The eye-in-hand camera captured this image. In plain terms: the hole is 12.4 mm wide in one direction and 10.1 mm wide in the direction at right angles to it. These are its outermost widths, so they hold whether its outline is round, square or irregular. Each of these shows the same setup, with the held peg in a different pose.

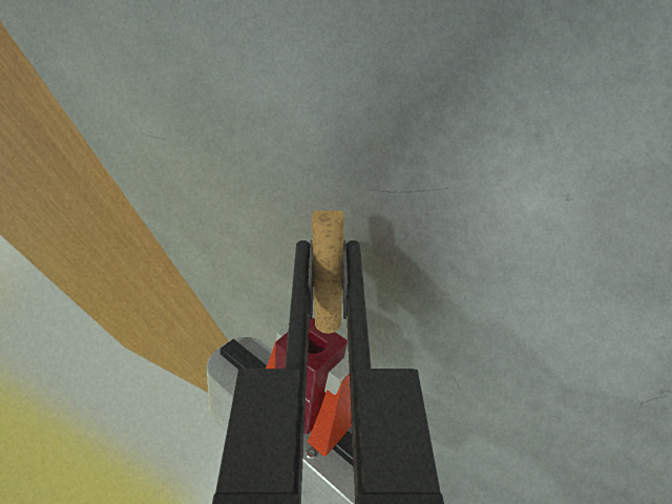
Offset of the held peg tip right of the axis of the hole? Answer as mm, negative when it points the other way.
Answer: 5.6
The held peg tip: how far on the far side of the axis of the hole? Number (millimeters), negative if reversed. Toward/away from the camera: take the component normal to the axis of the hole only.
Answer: 0.8
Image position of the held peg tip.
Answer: (328, 323)
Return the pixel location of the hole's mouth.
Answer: (312, 341)

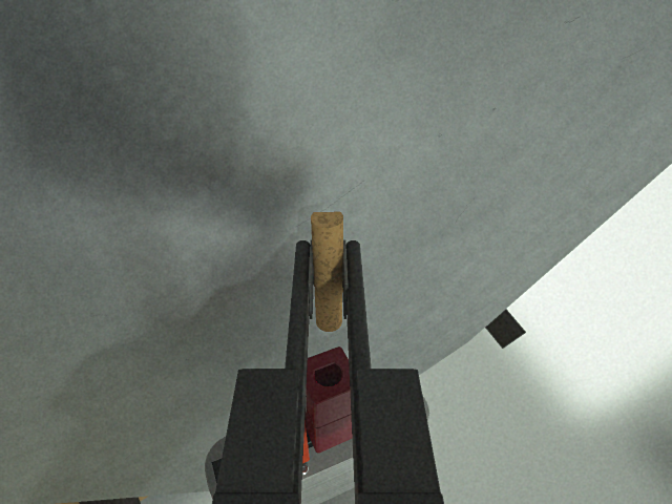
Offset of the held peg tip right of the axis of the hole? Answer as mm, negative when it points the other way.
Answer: 0.5
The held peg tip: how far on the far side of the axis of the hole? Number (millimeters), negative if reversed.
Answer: 8.4
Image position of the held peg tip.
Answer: (329, 321)
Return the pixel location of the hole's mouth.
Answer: (328, 373)

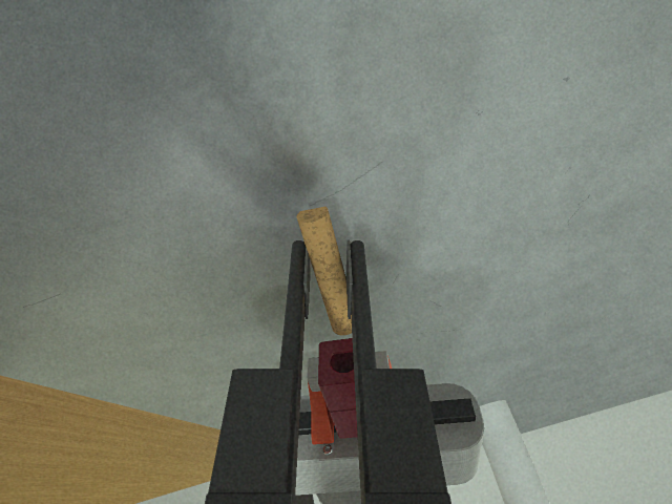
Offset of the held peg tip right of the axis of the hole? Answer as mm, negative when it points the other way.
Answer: 4.3
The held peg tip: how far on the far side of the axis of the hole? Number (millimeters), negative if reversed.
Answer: 2.1
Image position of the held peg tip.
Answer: (345, 325)
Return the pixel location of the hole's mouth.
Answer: (344, 359)

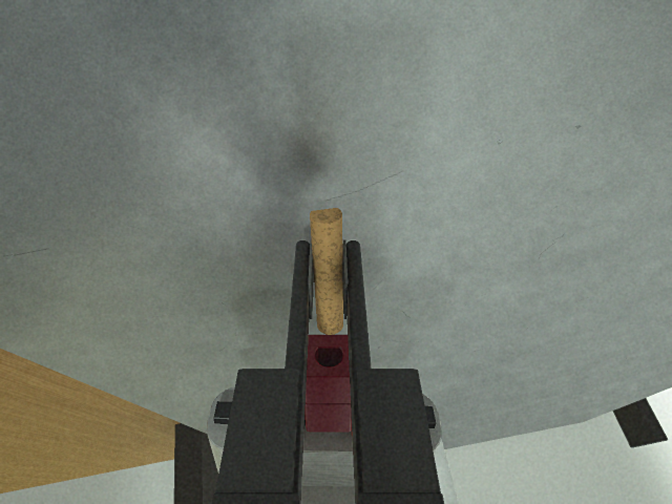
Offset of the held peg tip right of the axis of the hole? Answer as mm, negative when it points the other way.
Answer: 0.5
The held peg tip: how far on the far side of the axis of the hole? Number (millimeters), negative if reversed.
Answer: -0.2
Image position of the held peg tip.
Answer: (330, 324)
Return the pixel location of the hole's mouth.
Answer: (329, 354)

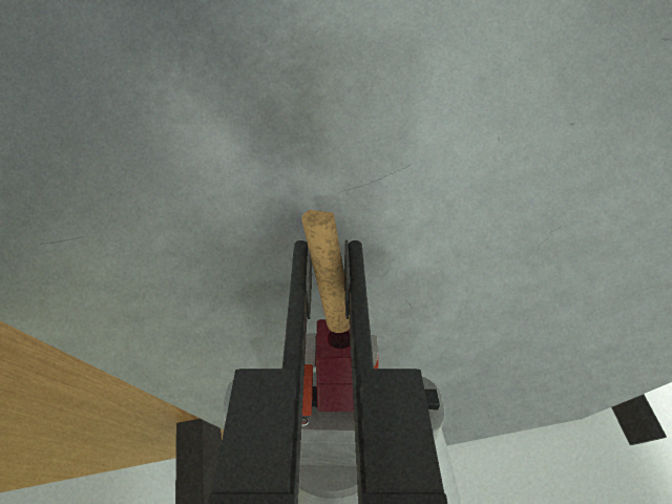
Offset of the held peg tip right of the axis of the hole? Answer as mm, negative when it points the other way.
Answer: -0.4
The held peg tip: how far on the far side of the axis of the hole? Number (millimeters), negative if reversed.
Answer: -12.6
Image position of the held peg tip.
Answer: (339, 322)
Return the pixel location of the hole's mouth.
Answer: (340, 337)

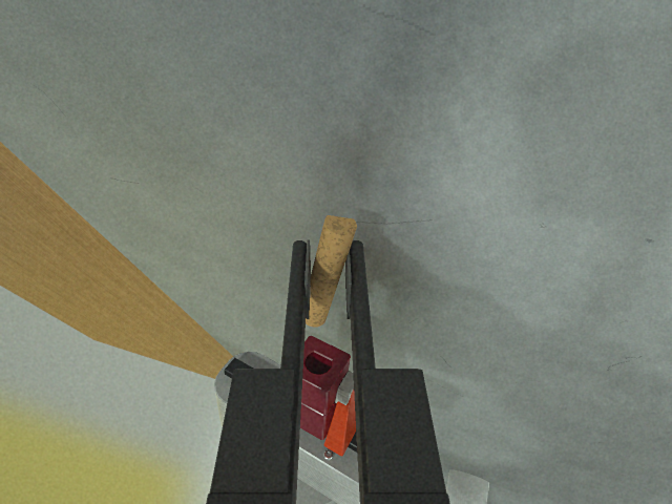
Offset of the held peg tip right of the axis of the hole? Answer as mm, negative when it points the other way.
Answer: -3.3
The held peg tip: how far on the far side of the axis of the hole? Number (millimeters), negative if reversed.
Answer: 3.1
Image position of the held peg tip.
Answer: (313, 316)
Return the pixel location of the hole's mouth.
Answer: (318, 361)

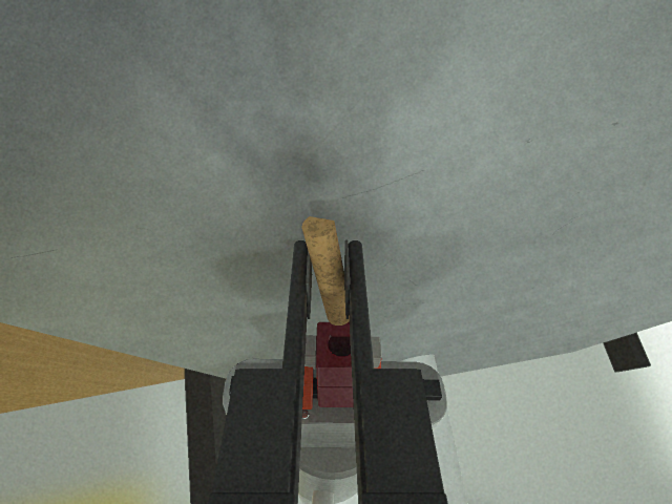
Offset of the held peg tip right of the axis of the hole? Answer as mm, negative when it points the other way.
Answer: -1.6
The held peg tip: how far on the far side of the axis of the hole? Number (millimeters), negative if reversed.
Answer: 3.5
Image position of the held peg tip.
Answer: (339, 314)
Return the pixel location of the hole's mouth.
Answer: (341, 343)

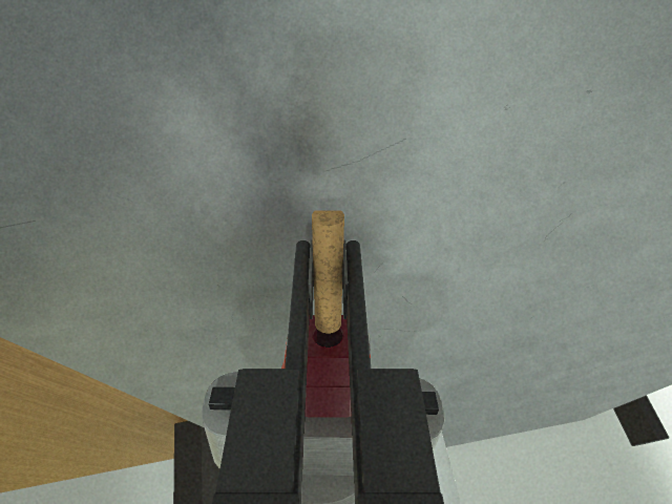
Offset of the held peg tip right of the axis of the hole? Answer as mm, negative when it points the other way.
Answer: 0.0
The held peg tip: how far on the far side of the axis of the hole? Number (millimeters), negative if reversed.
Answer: 0.0
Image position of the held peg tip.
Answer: (328, 323)
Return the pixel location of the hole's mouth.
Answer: (328, 334)
